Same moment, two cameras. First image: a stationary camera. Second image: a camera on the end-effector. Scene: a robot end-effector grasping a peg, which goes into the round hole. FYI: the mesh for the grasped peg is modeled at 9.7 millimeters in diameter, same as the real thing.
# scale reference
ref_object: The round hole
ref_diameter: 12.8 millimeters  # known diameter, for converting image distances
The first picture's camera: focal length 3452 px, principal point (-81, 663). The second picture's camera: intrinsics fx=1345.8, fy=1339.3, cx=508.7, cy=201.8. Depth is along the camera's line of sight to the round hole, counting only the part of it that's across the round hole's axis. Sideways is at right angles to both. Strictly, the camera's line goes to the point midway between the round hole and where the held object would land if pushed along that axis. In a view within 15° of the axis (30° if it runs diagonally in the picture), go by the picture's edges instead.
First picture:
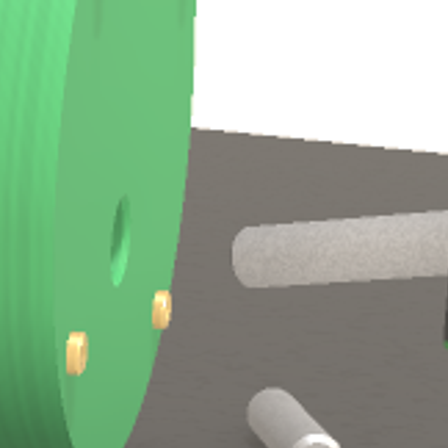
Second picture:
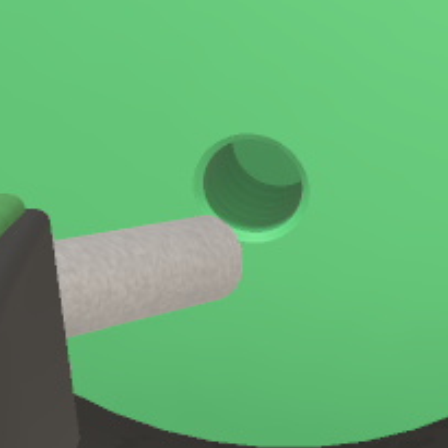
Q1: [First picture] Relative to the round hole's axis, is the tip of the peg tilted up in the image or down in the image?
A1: Down

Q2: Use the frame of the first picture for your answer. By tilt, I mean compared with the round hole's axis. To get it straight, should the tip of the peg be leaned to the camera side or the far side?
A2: Lean it 28.9° to the camera side.

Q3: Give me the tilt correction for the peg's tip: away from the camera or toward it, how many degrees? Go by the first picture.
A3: Toward the camera, 28.9°

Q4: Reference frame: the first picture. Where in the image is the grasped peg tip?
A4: (244, 257)

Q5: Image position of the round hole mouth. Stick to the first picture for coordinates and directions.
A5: (120, 240)

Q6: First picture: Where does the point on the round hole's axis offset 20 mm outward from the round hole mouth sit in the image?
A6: (243, 250)

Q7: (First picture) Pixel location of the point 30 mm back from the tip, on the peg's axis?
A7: (398, 246)

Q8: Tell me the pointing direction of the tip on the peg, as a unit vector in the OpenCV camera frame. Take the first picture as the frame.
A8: [-0.73, -0.02, 0.69]

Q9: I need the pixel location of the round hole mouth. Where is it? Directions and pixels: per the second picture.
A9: (251, 189)

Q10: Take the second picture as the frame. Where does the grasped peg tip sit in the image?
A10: (216, 256)

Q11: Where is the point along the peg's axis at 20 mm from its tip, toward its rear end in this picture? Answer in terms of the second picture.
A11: (86, 283)

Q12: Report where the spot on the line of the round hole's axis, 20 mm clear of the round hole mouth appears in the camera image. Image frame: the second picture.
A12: (218, 246)

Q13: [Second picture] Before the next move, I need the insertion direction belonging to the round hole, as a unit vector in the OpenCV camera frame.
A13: [0.01, -0.34, 0.94]

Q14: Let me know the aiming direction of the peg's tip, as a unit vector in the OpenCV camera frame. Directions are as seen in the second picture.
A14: [0.46, -0.10, 0.88]

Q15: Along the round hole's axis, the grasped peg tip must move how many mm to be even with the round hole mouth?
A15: 20.4 mm

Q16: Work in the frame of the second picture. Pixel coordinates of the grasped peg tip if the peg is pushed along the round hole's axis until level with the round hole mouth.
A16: (250, 196)

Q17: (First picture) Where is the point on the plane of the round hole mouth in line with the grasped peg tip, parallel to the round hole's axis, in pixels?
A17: (120, 247)
